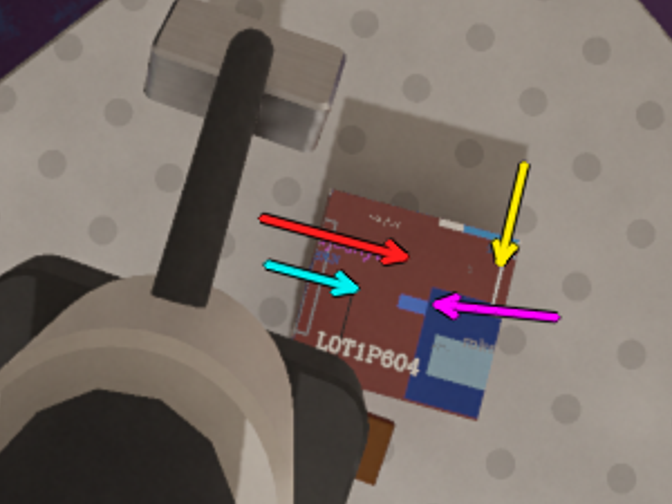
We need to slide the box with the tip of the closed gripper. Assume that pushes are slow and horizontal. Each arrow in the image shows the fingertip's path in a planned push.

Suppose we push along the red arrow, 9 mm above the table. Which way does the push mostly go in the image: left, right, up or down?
right

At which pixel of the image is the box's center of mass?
(401, 300)

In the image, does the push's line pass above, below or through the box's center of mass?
Above it

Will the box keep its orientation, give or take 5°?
No.
